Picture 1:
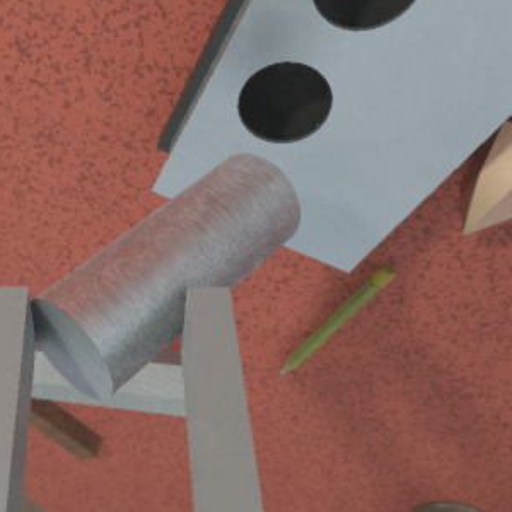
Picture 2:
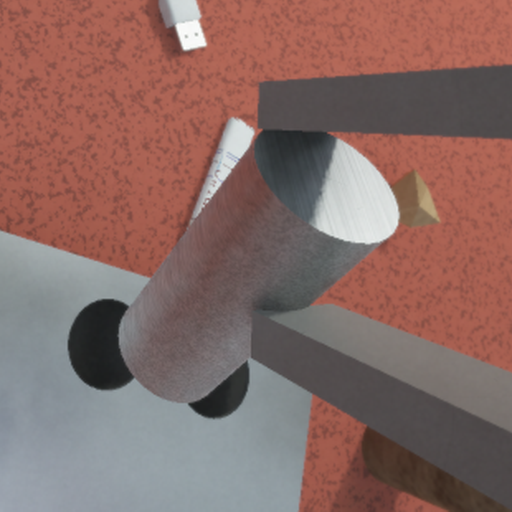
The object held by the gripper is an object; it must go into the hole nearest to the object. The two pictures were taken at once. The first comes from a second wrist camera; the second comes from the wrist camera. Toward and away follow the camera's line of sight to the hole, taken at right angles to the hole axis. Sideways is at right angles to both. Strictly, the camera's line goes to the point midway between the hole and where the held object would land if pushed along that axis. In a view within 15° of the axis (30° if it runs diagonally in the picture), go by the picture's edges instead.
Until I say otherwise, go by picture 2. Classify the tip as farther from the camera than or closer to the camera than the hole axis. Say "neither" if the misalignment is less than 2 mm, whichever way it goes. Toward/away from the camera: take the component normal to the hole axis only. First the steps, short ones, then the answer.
Picture 2: tip at [169, 347], hole at [108, 344]
Picture 1: tip at [255, 200], hole at [284, 104]
Let g be the gap along the axis, d the offset away from picture 2's camera, and s the offset downward in picture 2
s ≈ -3.6 mm
In picture 2 it looks 15.1 mm out along the axis: 0.44 g + 0.9 d + 0.02 s = 15.1
In picture 1 it looks 24.5 mm out along the axis: 0.54 g - 0.76 d + 0.37 s = 24.5
Solving: g = 42.4 mm, d = -3.9 mm
So: closer
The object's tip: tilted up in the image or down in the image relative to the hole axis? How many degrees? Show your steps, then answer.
Tip at [169, 347]
50 mm back along its center line: [269, 238]
If it were straight, that would be at [314, 385]
The difference has a component of 133.7 px up in the image
At about 5.33 px/mm, that's 133.7 / 5.33 = 25.1 mm
Its back end leans asin(25.1 / 50) = 30° that way, so its tip points down in the image
So: 30 degrees down
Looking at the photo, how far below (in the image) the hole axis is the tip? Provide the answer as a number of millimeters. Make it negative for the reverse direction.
-3.6
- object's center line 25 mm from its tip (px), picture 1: [196, 248]
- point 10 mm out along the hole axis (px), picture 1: [282, 124]
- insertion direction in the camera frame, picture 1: [0.22, -0.77, 0.60]
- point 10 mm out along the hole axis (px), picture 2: [122, 348]
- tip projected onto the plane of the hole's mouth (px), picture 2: [99, 329]
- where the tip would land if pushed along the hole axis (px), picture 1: [266, 110]
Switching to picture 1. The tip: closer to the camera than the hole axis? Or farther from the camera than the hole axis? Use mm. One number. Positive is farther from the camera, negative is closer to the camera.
2.2
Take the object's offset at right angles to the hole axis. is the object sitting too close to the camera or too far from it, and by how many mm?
too far from the camera, 2.2 mm
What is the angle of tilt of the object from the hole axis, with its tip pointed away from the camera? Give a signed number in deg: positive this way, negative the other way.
4
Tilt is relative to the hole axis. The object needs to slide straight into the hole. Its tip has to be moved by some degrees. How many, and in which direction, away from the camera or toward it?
4 degrees, toward the camera.
